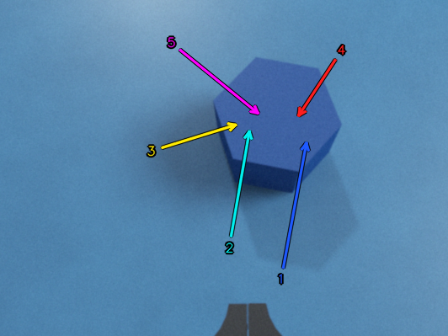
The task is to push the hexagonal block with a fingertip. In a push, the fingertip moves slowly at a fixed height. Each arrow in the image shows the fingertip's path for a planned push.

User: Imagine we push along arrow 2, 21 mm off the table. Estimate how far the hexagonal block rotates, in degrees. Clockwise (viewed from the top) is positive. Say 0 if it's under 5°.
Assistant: 18
